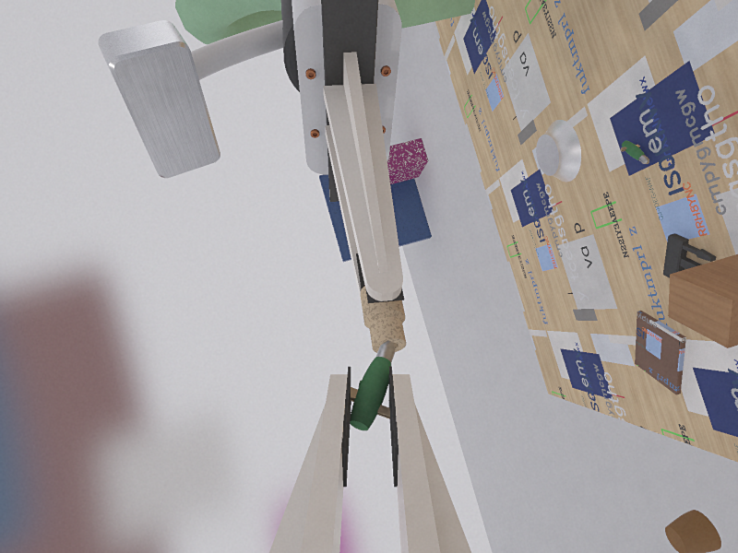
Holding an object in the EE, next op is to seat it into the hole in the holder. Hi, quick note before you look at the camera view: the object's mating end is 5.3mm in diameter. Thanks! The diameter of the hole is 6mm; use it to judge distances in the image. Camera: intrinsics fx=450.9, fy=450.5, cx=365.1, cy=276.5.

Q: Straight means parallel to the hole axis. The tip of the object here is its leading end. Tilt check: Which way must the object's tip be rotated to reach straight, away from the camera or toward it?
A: The tip must be rotated 10° toward the camera.
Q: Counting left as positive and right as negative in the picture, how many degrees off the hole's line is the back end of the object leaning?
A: 26°
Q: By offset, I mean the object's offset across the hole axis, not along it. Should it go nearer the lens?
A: No
